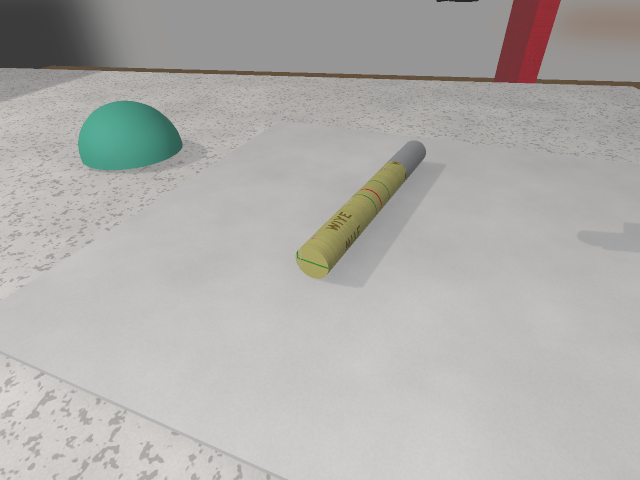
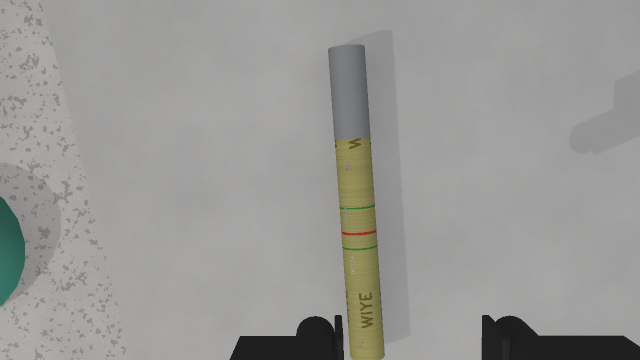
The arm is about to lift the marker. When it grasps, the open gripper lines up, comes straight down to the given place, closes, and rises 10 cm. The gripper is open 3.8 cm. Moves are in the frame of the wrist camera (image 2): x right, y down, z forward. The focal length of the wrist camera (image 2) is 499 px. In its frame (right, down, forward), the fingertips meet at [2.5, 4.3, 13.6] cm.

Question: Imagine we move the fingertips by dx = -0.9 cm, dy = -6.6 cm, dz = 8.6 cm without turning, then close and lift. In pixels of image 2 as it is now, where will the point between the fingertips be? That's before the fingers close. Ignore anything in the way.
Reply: [356, 128]

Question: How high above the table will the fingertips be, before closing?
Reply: 0.8 cm

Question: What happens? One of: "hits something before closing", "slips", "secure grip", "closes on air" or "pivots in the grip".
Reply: secure grip
